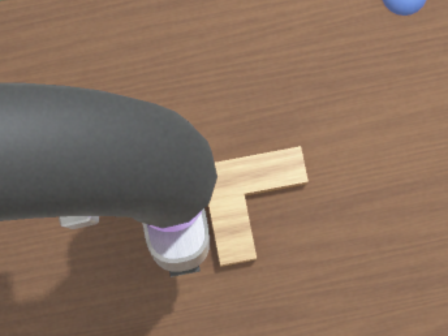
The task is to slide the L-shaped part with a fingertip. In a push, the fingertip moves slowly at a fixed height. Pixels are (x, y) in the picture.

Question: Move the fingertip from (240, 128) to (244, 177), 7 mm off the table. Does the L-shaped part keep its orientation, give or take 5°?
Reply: Yes.

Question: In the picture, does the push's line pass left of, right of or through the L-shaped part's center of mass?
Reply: Through it

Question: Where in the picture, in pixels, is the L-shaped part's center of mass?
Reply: (245, 196)

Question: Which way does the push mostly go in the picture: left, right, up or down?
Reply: down
